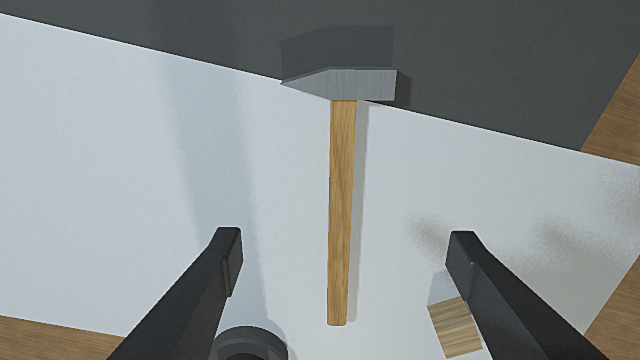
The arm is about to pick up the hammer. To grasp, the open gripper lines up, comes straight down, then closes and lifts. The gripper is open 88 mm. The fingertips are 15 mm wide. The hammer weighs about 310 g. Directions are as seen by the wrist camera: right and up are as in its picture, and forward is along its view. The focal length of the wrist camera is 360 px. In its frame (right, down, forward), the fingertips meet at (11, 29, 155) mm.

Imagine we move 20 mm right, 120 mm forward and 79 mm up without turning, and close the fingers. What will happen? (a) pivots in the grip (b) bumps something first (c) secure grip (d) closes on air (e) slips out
d

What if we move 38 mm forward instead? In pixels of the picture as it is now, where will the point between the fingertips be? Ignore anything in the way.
(339, 233)

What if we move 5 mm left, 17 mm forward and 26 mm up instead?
(330, 186)
